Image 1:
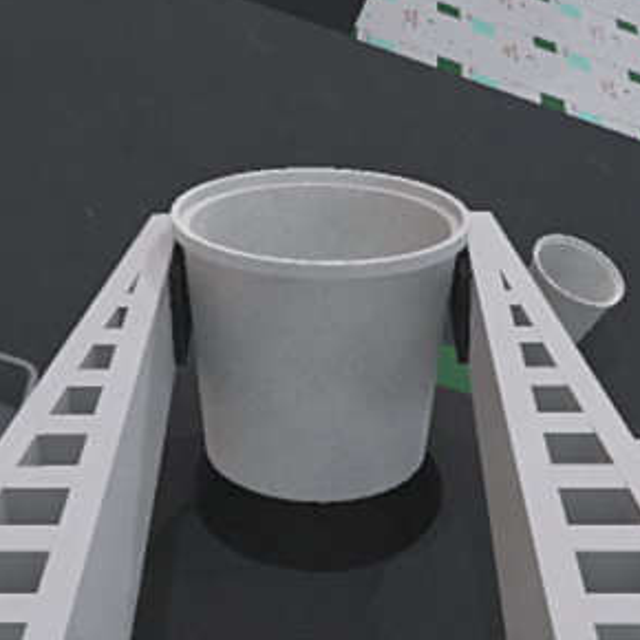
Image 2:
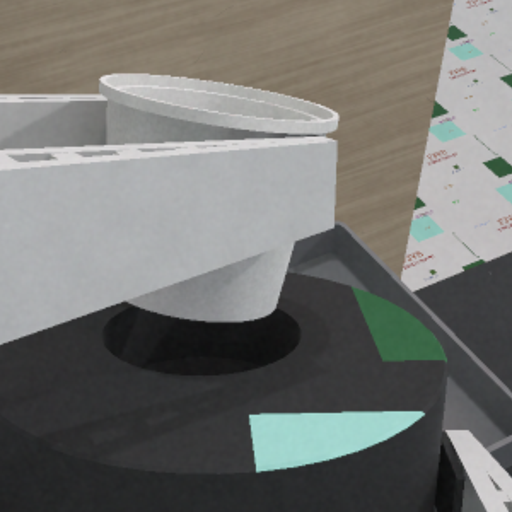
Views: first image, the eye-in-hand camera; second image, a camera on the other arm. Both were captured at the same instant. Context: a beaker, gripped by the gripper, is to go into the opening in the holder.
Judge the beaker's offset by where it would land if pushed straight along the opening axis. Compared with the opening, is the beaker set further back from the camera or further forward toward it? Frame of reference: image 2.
Further forward
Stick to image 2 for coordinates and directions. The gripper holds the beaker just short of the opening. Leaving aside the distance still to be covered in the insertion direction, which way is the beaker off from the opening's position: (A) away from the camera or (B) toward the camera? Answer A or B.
B
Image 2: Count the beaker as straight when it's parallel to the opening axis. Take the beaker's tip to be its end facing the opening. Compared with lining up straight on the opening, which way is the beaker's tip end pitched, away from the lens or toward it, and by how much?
Toward the lens, 4°
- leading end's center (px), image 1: [315, 444]
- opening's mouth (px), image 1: [317, 482]
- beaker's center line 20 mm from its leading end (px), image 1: [318, 320]
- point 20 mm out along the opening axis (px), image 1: [317, 373]
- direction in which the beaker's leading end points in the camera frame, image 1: [-0.02, 0.97, 0.24]
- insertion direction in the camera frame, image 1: [0.00, 0.92, 0.40]
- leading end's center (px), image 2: [191, 291]
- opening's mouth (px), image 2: [201, 331]
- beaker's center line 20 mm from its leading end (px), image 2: [206, 188]
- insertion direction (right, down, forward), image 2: [0.00, 0.91, 0.42]
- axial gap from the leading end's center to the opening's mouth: 8.7 mm
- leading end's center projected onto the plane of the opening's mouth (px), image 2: [192, 333]
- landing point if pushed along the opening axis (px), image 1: [315, 490]
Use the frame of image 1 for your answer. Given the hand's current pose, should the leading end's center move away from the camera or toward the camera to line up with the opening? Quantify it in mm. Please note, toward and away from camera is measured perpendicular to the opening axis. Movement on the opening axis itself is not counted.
1.9 mm away
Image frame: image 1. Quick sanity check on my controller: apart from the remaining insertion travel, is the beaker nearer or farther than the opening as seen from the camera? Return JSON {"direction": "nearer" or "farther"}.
{"direction": "nearer"}
